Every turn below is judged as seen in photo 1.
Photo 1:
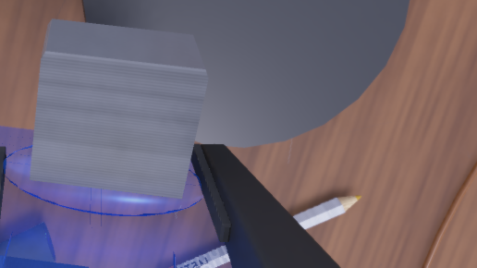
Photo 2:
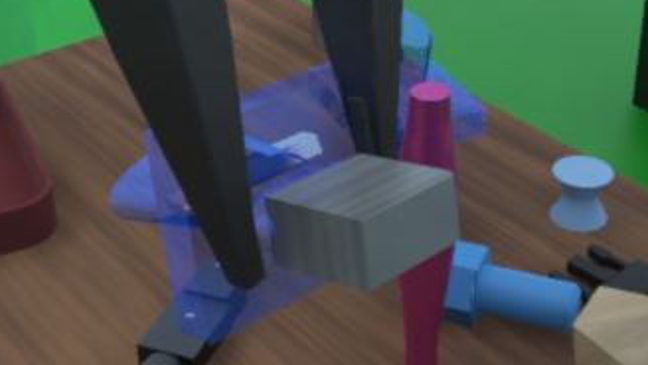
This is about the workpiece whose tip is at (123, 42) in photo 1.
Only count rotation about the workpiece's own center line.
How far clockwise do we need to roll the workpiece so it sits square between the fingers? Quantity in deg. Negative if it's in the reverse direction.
-4
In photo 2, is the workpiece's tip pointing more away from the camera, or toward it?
Toward
